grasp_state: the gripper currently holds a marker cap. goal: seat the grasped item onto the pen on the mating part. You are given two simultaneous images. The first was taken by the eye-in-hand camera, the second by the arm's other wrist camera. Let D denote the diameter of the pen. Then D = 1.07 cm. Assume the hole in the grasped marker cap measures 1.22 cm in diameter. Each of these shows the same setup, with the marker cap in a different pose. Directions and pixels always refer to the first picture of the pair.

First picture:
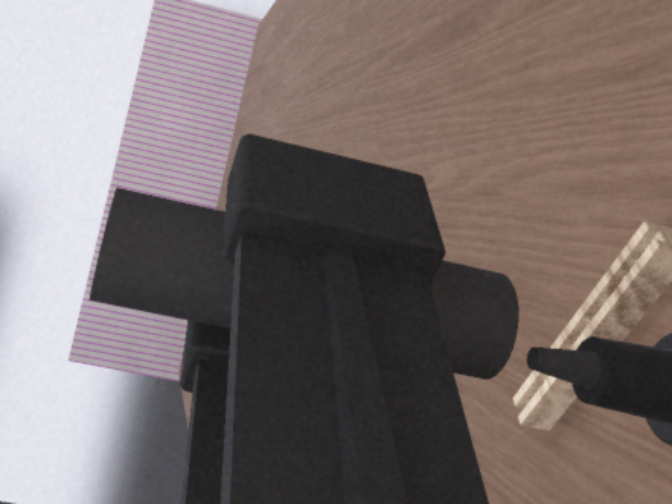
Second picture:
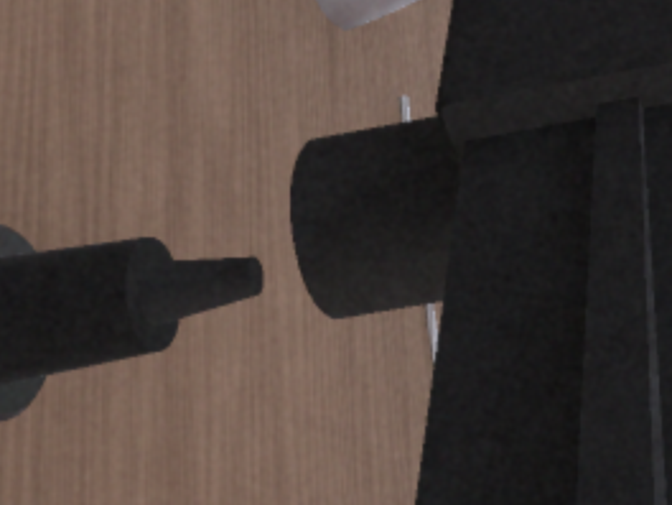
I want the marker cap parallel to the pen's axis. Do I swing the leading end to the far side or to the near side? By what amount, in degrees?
0°
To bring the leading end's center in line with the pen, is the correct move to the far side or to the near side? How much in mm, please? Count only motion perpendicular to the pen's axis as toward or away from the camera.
Near side, 3 mm
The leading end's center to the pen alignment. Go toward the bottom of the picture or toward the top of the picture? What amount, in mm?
Down, 3 mm
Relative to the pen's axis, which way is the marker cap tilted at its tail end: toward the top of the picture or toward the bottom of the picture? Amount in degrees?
0°
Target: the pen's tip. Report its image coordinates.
(532, 358)

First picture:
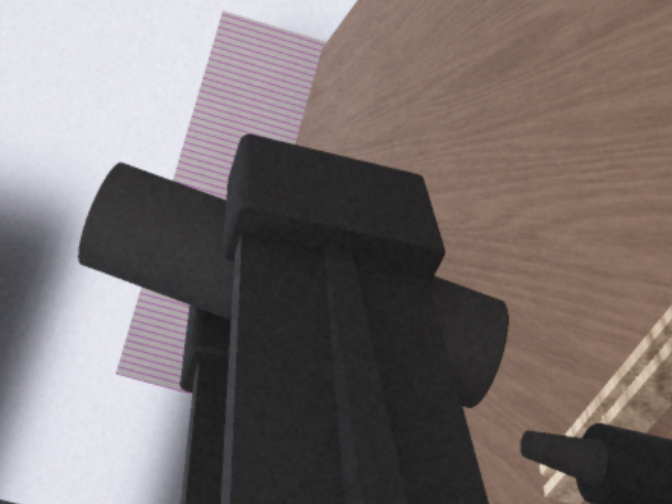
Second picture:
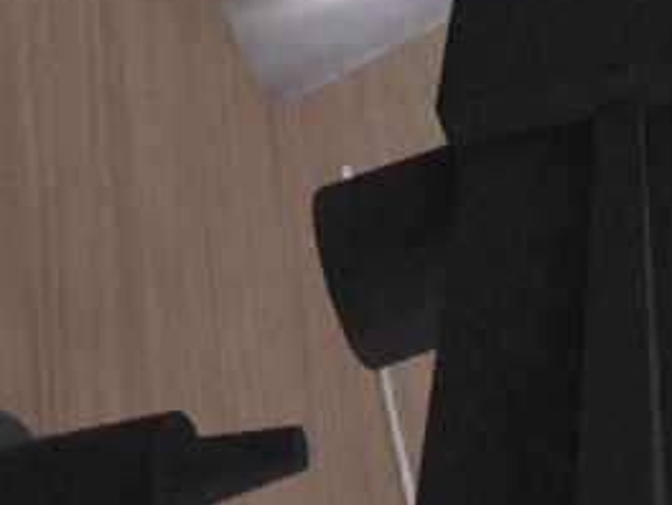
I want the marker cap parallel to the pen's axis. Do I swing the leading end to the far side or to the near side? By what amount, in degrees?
Far side, 6°
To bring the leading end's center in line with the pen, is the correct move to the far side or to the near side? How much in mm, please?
Near side, 12 mm
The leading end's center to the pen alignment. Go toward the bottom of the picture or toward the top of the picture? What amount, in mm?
Down, 10 mm
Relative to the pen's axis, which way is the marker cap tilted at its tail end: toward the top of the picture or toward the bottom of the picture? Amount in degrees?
Up, 5°
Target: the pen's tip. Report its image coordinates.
(526, 443)

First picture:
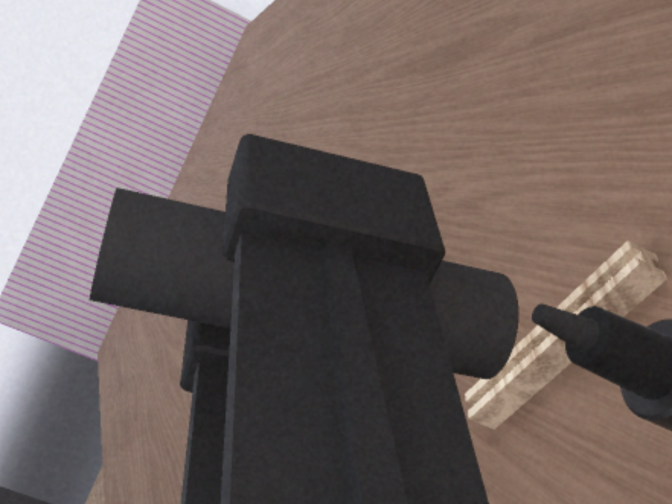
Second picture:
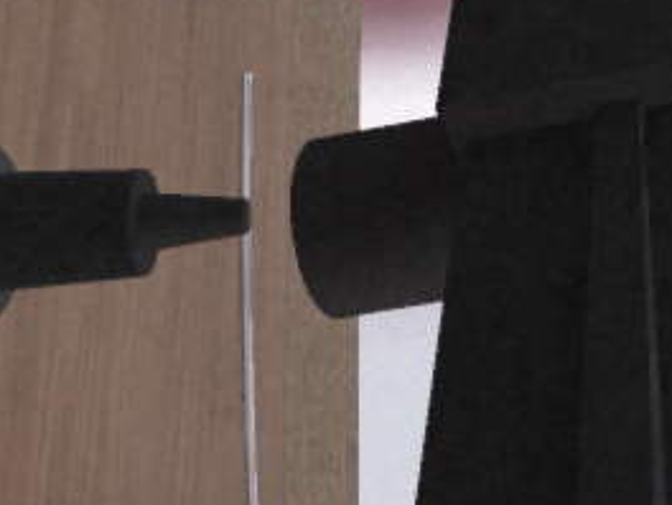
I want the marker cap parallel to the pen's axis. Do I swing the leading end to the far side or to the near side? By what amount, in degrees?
Far side, 4°
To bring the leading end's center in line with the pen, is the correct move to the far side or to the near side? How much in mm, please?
Far side, 3 mm
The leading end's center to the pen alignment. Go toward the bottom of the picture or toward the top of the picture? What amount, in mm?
Up, 5 mm
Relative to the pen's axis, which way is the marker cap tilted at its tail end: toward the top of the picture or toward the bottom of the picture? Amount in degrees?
Down, 11°
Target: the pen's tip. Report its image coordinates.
(538, 313)
